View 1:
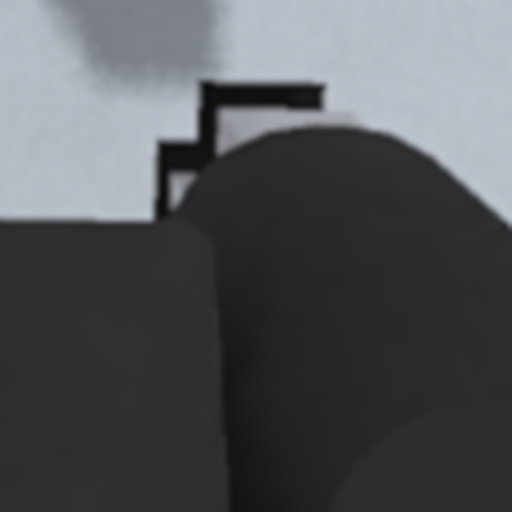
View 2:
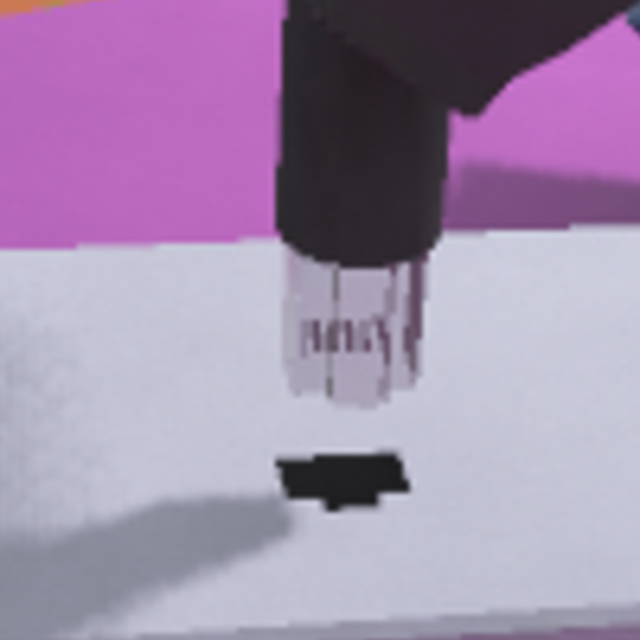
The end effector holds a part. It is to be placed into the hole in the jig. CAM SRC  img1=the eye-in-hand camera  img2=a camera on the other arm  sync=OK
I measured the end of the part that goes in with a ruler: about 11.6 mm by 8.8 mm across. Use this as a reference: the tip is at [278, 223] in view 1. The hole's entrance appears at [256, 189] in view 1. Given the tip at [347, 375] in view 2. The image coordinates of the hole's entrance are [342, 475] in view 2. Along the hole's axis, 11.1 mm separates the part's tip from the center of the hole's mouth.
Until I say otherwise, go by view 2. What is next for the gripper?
It's lined up and straight, so push it straight in.
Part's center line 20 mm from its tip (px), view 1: [332, 310]
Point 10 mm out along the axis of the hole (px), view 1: [276, 221]
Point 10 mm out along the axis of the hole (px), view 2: [348, 385]
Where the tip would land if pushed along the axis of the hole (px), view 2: [341, 475]
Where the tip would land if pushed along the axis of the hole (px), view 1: [256, 187]

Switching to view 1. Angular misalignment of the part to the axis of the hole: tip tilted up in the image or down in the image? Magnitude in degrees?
0.4° up
